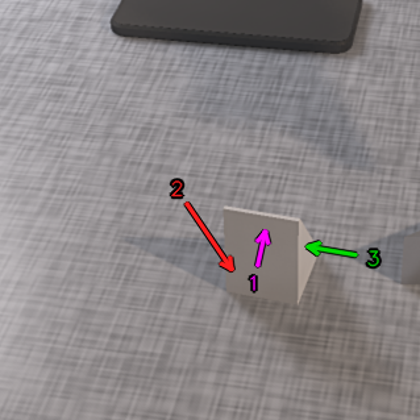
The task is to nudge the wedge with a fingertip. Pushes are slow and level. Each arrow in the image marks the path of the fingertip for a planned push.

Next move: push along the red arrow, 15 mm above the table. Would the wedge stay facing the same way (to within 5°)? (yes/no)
no
